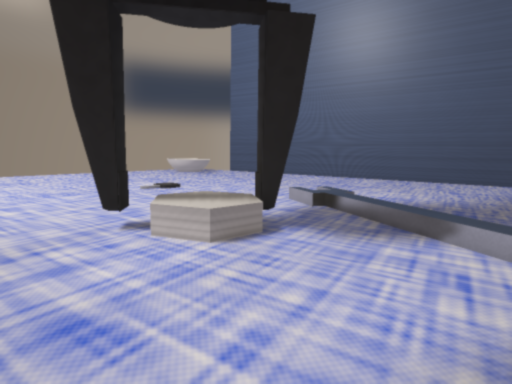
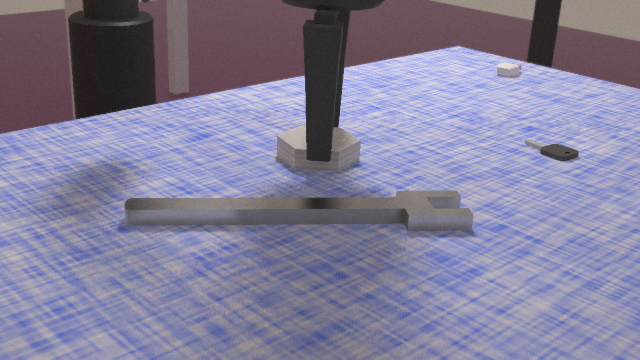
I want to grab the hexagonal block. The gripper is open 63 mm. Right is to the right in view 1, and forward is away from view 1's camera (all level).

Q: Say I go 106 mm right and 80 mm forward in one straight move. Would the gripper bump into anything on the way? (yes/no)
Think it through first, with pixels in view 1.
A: Path of the gripper's tip: (193, 208) to (356, 191)
Height above the table: 8 mm to 8 mm
After 16 mm, a finger hits the hexagonal block at (159, 204).
Answer: yes
